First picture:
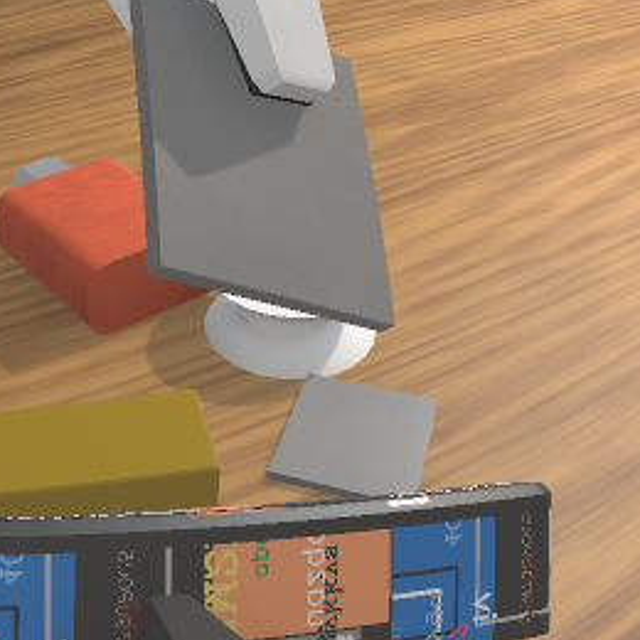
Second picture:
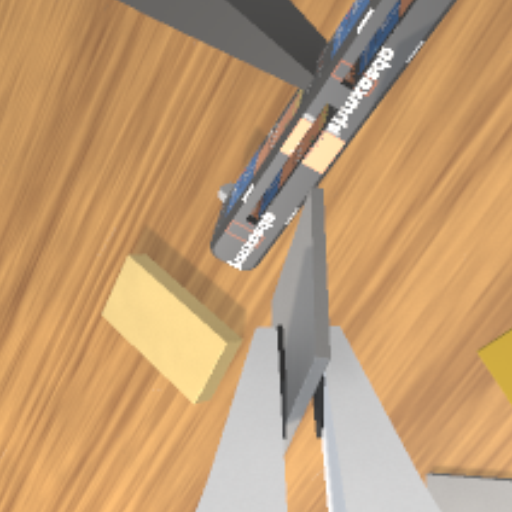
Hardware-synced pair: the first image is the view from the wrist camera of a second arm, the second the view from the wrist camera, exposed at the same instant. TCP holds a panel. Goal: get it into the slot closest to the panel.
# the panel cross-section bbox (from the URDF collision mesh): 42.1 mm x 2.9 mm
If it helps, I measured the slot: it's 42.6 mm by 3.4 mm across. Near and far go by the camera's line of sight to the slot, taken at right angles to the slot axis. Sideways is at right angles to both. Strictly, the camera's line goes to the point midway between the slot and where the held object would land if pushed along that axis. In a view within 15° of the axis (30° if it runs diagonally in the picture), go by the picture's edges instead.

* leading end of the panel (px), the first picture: [283, 303]
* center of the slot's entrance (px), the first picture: [297, 505]
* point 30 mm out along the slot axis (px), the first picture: [284, 260]
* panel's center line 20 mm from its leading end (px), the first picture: [269, 169]
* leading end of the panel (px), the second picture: [295, 249]
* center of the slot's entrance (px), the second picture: [289, 168]
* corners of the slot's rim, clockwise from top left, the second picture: [326, 102], [338, 109], [256, 225], [245, 220]
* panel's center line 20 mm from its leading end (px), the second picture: [296, 314]
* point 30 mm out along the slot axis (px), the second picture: [273, 238]
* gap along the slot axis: 25.9 mm
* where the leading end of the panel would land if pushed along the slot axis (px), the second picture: [306, 188]
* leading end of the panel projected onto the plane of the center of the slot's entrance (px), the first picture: [292, 502]
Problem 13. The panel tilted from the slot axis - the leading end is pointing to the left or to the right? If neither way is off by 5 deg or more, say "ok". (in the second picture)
left
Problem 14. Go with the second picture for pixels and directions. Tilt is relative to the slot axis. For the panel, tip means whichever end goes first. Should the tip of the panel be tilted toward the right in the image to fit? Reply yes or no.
yes
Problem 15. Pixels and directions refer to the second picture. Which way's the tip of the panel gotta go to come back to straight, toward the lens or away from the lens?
Away
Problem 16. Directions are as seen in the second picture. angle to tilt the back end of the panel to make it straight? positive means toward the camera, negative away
+9°
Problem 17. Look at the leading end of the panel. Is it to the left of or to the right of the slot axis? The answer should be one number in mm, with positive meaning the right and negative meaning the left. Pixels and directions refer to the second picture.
5.5
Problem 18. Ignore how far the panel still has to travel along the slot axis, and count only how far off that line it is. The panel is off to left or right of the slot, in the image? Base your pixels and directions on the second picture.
Right
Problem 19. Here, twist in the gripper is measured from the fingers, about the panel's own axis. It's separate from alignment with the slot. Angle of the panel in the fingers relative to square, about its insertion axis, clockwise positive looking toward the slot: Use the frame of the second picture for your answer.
+12°
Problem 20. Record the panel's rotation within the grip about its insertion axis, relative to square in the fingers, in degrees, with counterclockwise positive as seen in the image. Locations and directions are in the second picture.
-12°
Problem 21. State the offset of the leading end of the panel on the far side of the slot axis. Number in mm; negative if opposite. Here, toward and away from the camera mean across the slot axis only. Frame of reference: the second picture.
5.1
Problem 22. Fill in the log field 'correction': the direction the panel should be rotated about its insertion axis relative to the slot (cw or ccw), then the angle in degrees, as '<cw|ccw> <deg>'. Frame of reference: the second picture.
cw 17
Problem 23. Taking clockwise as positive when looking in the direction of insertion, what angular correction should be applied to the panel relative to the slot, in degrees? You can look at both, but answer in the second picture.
17°
